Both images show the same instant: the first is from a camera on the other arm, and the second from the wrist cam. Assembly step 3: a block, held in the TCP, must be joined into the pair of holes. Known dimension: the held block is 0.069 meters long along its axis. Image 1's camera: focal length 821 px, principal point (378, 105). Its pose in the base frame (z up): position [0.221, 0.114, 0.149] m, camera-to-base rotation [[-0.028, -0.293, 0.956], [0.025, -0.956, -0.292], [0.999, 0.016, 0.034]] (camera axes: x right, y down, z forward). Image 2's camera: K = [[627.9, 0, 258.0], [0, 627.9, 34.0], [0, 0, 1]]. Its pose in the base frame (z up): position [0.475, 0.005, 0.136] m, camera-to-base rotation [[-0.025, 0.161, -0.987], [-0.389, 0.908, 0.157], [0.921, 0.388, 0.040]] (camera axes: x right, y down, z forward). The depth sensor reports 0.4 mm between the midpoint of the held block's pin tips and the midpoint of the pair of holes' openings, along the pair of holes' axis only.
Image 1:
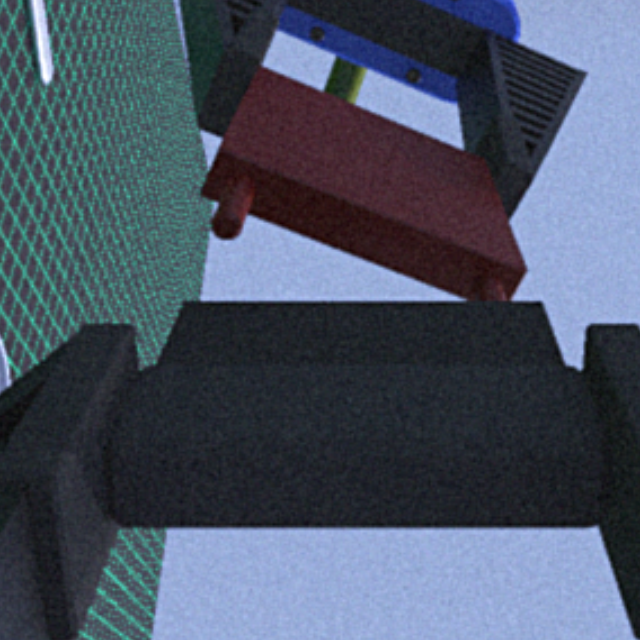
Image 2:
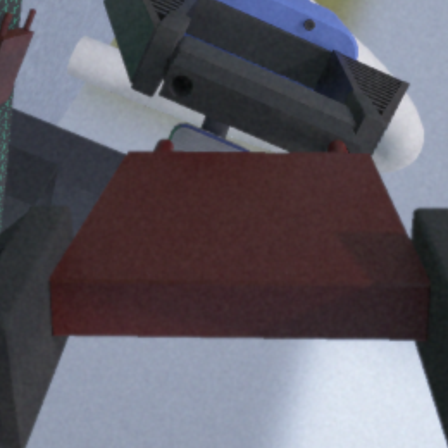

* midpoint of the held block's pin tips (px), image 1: (366, 282)

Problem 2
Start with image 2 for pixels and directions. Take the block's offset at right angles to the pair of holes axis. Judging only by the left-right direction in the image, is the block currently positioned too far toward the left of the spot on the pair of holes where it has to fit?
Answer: Yes

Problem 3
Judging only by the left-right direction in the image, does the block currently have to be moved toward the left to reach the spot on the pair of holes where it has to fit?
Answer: No

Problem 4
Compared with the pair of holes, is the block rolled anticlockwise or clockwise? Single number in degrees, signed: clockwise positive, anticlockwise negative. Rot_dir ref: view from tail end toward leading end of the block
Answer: -24

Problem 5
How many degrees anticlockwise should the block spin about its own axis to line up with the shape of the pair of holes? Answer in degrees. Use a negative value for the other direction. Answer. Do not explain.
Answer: -24
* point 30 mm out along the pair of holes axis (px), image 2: (261, 166)
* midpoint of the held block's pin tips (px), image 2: (250, 147)
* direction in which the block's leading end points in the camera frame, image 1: [0.01, 0.29, -0.96]
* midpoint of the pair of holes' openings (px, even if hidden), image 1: (363, 327)
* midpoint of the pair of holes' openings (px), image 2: (260, 120)
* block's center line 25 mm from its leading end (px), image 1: (366, 210)
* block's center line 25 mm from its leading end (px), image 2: (247, 187)
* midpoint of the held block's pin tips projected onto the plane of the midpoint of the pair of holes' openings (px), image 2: (250, 146)
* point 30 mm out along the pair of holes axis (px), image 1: (366, 235)
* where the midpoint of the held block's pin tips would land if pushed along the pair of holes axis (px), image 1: (366, 284)

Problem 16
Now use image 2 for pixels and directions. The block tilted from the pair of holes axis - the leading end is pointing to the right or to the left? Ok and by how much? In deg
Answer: 1 degree right

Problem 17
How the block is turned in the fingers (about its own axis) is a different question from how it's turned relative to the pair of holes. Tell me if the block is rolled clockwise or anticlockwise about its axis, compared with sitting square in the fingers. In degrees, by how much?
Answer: 0 degrees

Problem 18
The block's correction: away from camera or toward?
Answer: Toward the camera.

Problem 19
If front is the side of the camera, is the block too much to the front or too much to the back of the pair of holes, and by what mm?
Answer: Too much to the back, 6.7 mm.
